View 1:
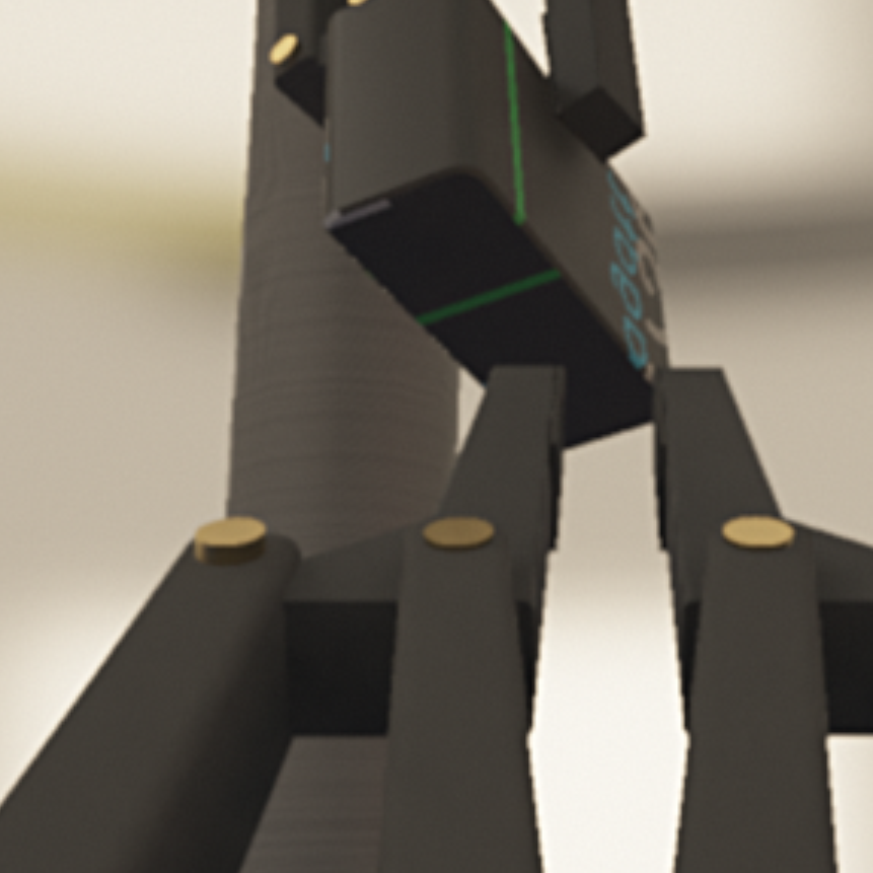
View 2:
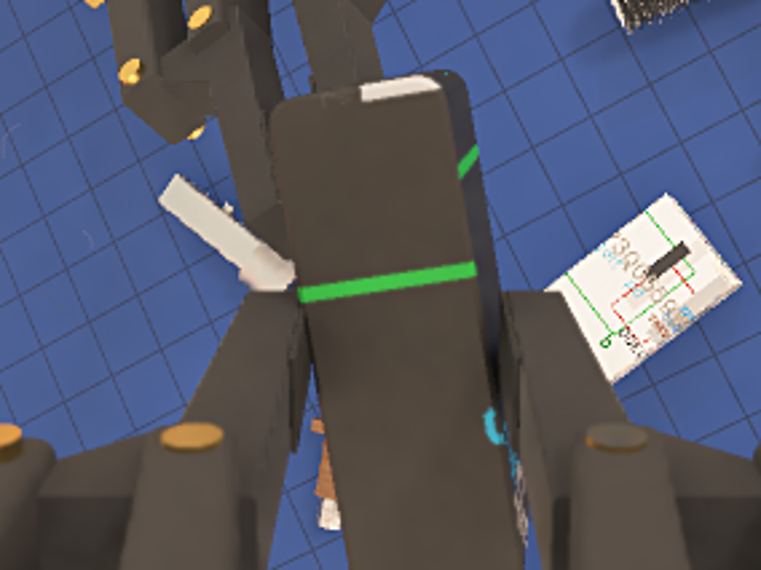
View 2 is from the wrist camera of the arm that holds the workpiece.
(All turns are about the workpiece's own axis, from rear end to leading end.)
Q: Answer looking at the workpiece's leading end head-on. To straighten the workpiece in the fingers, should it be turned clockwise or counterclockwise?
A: Counterclockwise
